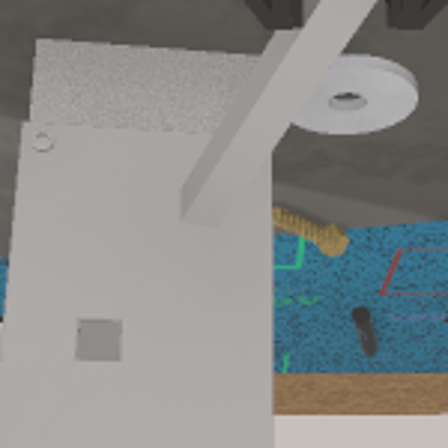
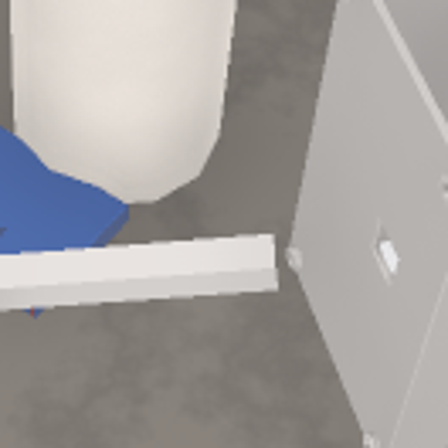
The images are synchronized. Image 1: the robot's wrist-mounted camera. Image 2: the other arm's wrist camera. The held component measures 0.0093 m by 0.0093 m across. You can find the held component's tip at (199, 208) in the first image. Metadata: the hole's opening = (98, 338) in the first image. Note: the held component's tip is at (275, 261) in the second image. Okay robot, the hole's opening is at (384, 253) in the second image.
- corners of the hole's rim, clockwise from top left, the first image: (78, 318), (120, 319), (118, 359), (76, 358)
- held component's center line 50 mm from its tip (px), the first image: (281, 82)
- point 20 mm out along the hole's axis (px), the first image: (95, 315)
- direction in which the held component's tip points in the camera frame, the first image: [-0.42, 0.48, 0.77]
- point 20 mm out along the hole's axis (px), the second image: (293, 272)
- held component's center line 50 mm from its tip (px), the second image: (61, 278)
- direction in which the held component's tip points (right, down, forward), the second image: [0.98, -0.09, -0.16]
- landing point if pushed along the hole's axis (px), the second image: (328, 251)
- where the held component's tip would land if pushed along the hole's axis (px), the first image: (195, 228)
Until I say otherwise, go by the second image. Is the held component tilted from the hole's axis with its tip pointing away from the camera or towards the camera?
towards
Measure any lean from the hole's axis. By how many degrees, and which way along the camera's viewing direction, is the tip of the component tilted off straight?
17° toward the camera
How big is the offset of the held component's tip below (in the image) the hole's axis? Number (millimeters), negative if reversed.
-3.0
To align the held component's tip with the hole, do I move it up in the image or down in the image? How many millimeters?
down, 3.0 mm
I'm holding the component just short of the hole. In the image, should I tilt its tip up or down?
Up
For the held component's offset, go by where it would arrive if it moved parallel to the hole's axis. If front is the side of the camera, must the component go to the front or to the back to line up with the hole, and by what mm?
To the front, 36.9 mm.
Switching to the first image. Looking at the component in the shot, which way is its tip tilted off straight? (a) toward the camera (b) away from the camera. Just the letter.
a
